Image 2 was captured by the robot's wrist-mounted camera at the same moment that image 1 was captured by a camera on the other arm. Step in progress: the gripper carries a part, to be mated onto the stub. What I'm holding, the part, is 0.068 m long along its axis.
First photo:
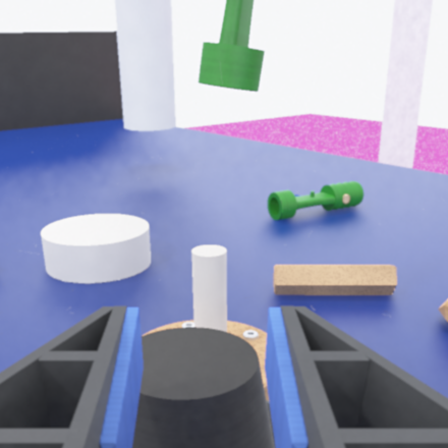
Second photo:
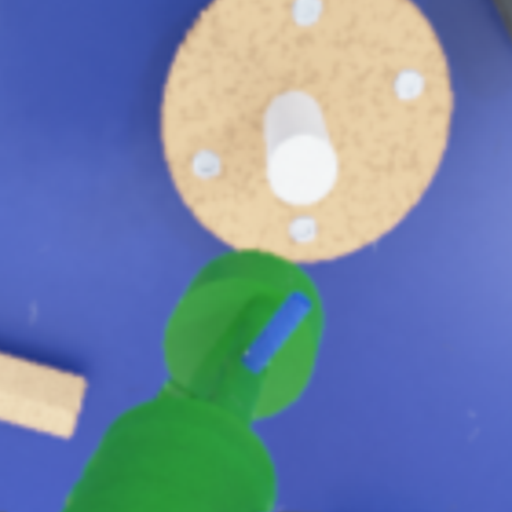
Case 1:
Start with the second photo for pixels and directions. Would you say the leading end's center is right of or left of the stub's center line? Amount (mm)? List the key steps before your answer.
Leading end at [252, 317], stub at [302, 170]
Gap along the axis ≈ 48.8 mm
Pushed straight on, it lands at [249, 210]
Its miss has a component of 56.5 px left
Scale that way ≈ 5.98 px/mm
Offset = 56.5 / 5.98 = 9.4 mm
Final answer: Left, 9.4 mm

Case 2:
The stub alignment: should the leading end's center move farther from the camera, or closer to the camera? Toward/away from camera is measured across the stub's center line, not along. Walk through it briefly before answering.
The second photo: leading end at [252, 317], stub at [302, 170]
The first photo: leading end at [228, 87], stub at [209, 250]
Let g be the gap along the axis, d the offset away from the second photo's camera, and s the offset to the right in the second photo
s ≈ -9.5 mm
In the second photo it looks 16.5 mm out along the axis: 0.25 g + 0.96 d + 0.1 s = 16.5
In the first photo it looks 48.9 mm out along the axis: 0.95 g + 0.3 d - 0.12 s = 48.9
Solving: g = 48.5 mm, d = 5.5 mm
Final answer: Closer

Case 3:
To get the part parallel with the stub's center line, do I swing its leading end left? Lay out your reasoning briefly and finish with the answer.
Leading end at [252, 317]
30 mm back along its center line: [209, 420]
If it were straight, that would be at [254, 423]
The difference has a component of 44.3 px left
At about 9.38 px/mm, that's 44.3 / 9.38 = 4.7 mm
Its back end leans asin(4.7 / 30) = 9° that way, so its leading end points right
Final answer: Yes
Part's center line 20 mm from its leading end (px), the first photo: [238, 14]
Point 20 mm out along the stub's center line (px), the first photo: [207, 189]
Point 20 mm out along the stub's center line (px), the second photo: [309, 204]
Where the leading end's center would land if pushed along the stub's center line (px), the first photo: [228, 241]

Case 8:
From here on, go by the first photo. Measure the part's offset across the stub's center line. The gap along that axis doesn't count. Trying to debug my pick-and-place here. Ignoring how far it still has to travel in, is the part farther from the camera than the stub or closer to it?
Farther
